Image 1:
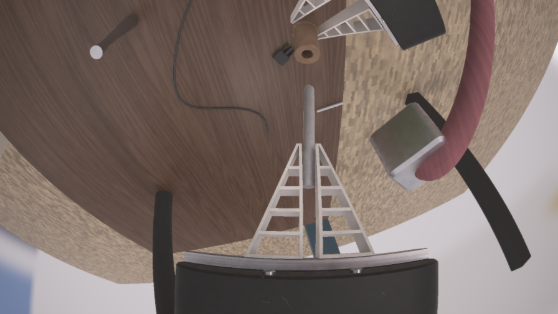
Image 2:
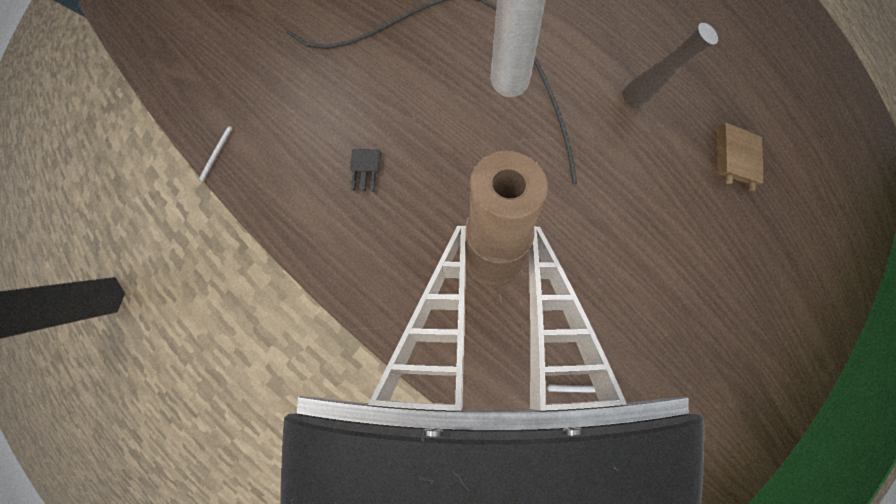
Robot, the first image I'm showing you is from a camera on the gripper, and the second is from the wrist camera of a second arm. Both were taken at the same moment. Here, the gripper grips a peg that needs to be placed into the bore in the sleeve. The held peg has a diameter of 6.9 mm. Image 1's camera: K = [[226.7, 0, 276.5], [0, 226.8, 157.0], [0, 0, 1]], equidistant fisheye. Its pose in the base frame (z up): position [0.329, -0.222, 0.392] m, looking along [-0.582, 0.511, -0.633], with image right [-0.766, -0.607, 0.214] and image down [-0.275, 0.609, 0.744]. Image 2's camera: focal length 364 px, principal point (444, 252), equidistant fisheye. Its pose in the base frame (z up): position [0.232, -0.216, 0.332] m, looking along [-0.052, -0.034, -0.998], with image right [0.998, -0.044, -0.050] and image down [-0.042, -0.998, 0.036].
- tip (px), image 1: (308, 86)
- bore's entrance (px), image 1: (307, 55)
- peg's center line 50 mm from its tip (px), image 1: (308, 154)
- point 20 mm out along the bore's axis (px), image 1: (309, 73)
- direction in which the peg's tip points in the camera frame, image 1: [0.07, -0.91, 0.40]
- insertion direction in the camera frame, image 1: [0.03, -0.92, 0.40]
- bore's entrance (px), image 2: (509, 181)
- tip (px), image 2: (508, 91)
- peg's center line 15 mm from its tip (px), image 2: (517, 24)
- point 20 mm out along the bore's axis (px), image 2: (518, 130)
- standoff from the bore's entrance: 28 mm
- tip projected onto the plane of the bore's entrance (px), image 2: (498, 171)
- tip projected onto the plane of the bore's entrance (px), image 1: (306, 58)
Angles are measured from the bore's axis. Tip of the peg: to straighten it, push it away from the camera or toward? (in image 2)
Away
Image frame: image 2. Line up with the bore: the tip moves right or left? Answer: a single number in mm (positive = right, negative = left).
3
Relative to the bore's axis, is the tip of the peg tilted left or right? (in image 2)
left
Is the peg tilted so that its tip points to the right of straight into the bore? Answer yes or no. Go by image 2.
no
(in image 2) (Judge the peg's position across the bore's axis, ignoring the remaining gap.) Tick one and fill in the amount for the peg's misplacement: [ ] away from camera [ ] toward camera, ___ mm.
Away from camera, 2 mm
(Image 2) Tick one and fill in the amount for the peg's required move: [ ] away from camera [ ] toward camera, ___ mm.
Toward camera, 2 mm
